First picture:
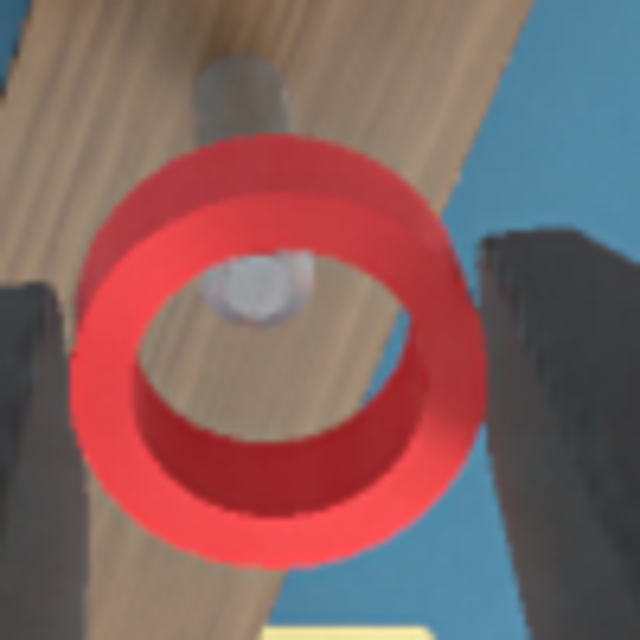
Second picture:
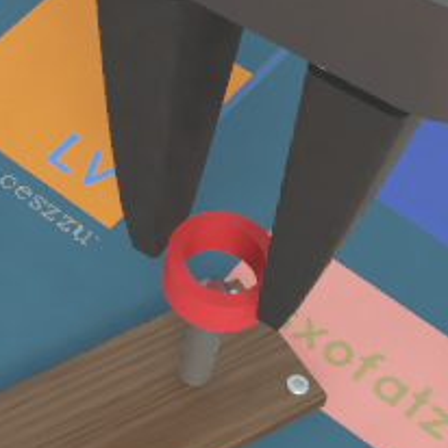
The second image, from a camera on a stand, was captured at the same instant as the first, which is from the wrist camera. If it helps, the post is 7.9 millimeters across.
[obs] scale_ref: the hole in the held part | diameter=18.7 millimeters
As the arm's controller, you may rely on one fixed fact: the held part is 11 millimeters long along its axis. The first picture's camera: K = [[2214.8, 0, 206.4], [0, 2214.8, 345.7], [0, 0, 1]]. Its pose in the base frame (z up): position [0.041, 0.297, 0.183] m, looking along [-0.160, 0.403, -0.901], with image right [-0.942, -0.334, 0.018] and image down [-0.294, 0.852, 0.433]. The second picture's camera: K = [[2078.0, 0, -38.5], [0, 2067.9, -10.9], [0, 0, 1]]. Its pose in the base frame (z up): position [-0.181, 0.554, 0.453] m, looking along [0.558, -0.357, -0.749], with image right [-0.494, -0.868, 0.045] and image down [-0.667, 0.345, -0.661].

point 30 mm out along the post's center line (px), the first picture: [279, 505]
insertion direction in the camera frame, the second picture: [-0.05, 0.66, 0.75]
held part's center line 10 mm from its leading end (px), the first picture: [278, 384]
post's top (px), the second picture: [215, 287]
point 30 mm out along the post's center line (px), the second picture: [233, 213]
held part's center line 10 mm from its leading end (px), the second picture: [223, 259]
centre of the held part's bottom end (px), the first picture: [270, 318]
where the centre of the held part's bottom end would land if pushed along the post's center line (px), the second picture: [215, 291]
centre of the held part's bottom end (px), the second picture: [217, 283]
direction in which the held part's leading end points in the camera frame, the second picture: [-0.06, 0.66, 0.75]
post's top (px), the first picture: [258, 286]
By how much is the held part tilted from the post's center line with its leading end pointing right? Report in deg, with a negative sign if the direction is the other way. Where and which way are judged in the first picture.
-0.7
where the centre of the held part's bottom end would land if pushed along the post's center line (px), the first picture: [268, 298]
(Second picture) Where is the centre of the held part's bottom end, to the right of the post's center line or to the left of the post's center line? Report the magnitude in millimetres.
right, 0.2 mm
